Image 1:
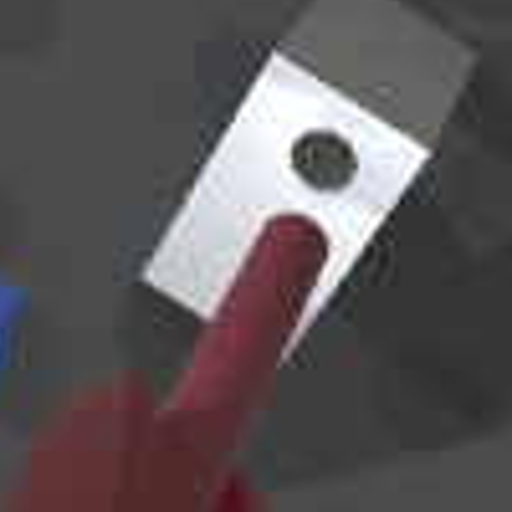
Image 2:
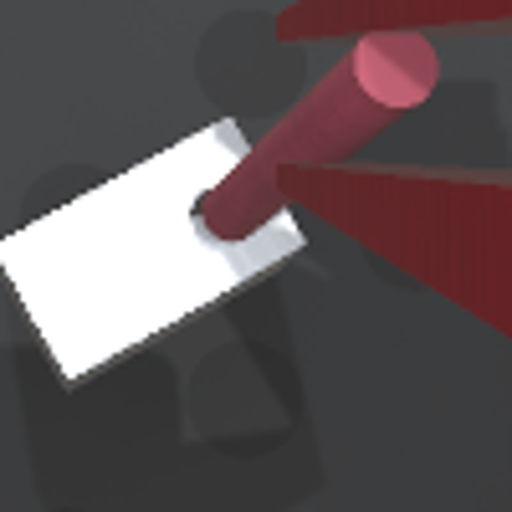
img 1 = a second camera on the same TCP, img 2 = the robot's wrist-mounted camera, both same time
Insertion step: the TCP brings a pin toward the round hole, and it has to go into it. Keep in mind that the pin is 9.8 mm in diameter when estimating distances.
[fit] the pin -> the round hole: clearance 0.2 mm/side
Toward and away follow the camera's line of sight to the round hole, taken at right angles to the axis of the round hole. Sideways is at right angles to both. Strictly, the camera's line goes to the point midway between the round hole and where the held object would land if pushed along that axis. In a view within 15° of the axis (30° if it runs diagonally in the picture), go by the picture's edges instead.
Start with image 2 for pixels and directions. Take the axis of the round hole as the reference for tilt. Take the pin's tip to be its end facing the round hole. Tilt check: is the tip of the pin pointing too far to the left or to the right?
left

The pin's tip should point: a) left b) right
b

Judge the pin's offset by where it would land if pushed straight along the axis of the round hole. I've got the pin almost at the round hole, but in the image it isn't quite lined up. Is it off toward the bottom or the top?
bottom

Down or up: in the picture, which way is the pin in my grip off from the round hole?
down

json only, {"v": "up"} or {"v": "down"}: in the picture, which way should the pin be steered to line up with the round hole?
{"v": "up"}
